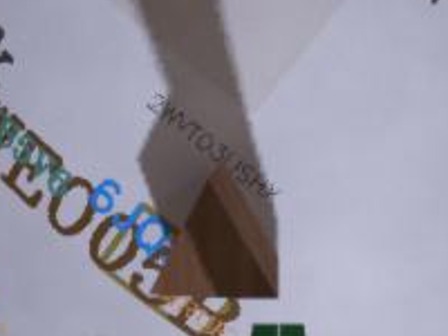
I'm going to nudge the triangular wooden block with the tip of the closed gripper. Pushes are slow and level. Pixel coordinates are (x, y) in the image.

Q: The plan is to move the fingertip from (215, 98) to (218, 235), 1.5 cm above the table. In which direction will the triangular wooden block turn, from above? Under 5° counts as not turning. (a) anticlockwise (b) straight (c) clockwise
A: b
